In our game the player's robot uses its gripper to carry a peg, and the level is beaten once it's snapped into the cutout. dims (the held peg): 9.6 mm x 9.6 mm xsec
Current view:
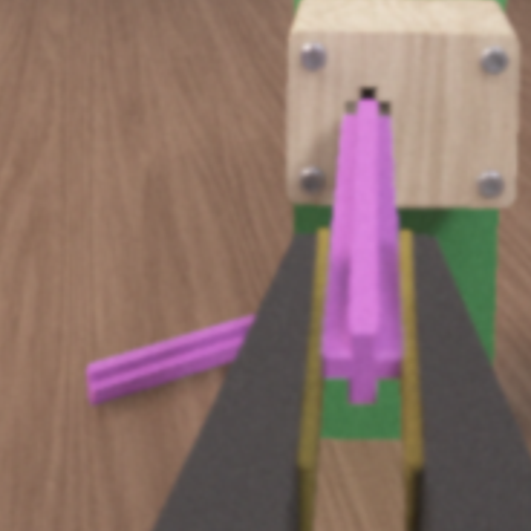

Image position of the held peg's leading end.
(367, 123)

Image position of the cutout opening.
(368, 109)

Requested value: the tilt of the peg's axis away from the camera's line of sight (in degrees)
22

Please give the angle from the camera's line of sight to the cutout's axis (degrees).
21

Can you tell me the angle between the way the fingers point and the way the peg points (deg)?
9

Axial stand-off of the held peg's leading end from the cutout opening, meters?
0.0091 m

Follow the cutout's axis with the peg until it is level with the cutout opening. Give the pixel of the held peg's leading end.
(367, 106)

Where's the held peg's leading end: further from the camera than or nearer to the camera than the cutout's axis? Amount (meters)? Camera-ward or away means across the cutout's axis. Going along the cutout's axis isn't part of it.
0.0006 m nearer
